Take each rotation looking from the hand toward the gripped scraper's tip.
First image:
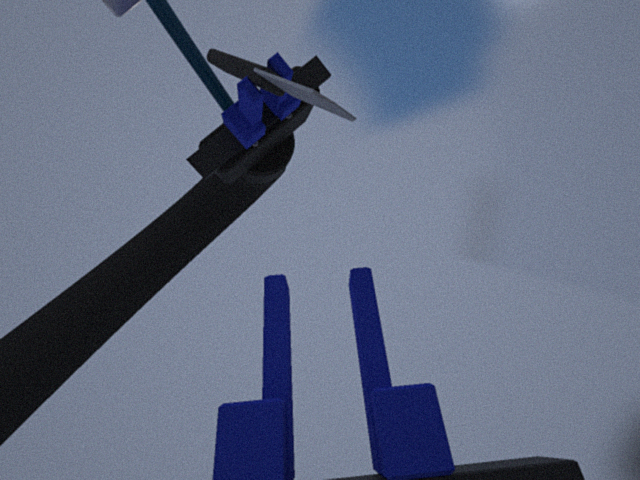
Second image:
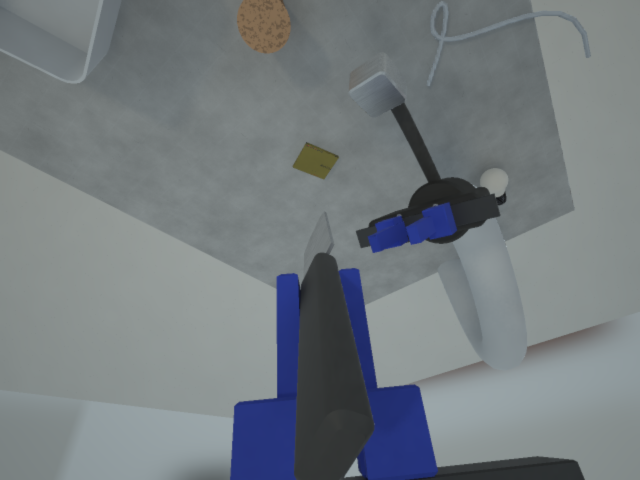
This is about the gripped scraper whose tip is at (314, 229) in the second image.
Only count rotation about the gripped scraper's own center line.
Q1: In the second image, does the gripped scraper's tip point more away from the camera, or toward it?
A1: away

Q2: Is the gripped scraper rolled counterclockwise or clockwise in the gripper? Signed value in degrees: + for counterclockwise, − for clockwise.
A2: -29
